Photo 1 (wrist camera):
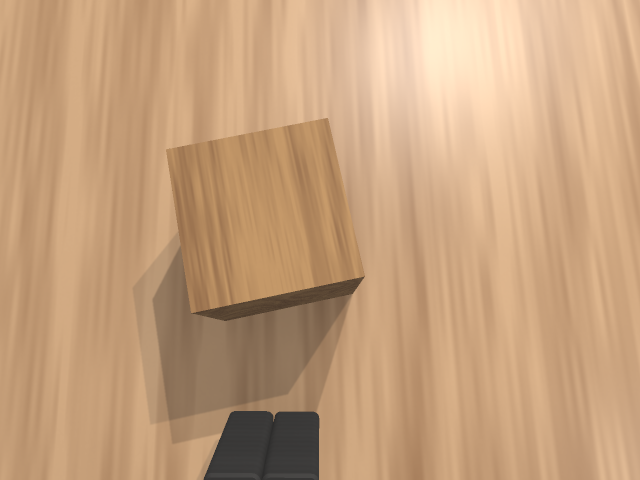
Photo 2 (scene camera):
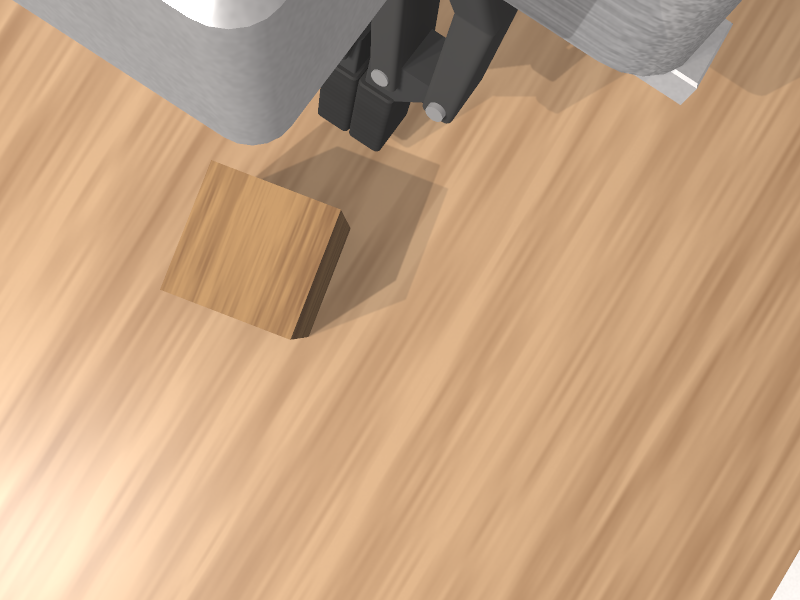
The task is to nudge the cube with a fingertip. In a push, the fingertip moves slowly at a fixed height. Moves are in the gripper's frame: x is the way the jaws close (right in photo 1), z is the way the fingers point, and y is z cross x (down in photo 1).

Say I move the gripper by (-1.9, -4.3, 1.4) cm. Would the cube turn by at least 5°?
Yes.

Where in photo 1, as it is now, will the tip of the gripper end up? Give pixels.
(204, 251)

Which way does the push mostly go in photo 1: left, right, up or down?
up
